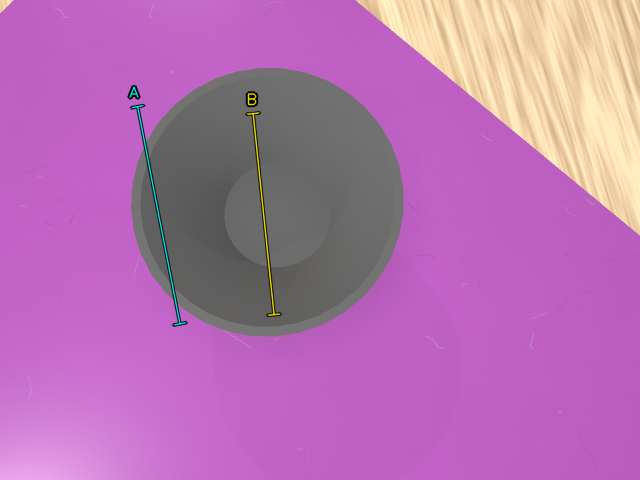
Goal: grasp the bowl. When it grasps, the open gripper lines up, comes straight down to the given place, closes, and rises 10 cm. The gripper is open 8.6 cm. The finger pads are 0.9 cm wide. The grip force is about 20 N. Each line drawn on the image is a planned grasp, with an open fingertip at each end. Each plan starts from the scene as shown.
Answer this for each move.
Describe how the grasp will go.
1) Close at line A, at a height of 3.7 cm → It slips out as the fingers close.
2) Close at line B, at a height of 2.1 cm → A finger hits the bowl on the way in.
